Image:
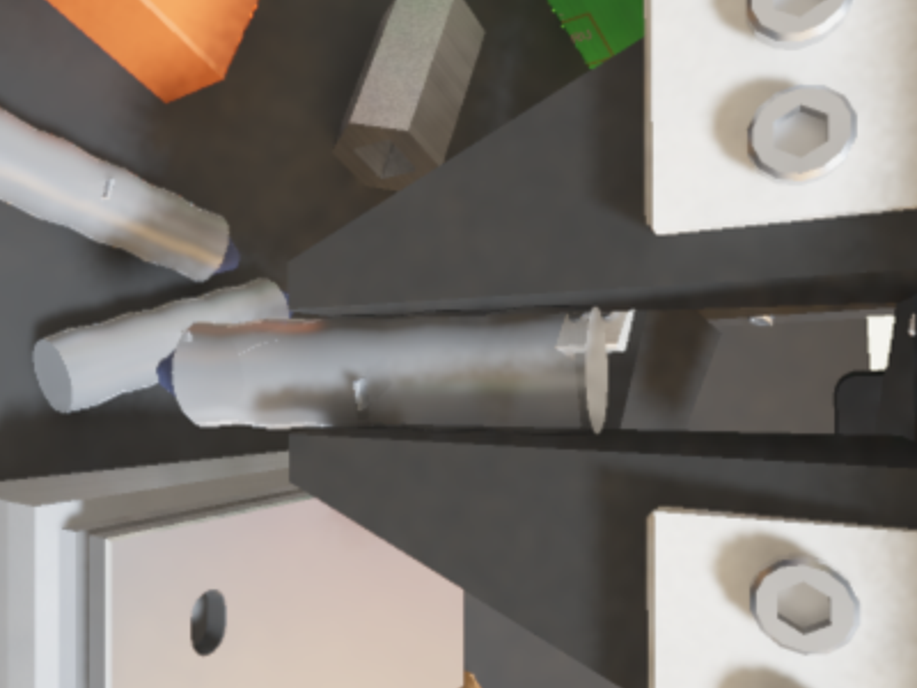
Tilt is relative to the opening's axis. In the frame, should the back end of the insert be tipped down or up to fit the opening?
down
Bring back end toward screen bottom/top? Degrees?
Toward screen bottom, 2.7°
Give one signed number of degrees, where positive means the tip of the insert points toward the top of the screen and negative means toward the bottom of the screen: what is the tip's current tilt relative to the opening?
-2.7
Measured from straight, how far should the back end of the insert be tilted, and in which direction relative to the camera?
8.3°, toward the camera
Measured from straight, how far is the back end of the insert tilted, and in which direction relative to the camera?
8.3°, away from the camera
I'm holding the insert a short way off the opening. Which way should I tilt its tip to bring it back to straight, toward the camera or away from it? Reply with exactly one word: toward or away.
away
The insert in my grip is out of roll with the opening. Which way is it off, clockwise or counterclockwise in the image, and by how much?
Counterclockwise, by 19.6°.
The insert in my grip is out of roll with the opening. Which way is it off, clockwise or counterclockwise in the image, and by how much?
Counterclockwise, by 19.6°.
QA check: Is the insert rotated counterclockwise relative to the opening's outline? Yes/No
Yes
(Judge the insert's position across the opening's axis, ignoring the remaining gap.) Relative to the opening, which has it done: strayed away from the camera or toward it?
toward
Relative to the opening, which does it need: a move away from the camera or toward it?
away
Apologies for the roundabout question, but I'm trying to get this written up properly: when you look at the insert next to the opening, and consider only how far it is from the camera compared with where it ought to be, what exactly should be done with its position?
Move it farther from the camera
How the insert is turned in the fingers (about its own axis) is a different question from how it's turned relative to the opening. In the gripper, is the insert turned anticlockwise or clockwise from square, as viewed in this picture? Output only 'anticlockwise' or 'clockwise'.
anticlockwise
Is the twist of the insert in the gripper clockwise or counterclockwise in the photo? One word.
counterclockwise
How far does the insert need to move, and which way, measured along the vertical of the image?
28.2 mm toward the bottom
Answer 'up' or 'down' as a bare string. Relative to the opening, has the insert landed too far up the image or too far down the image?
up
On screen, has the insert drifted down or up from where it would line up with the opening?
Up
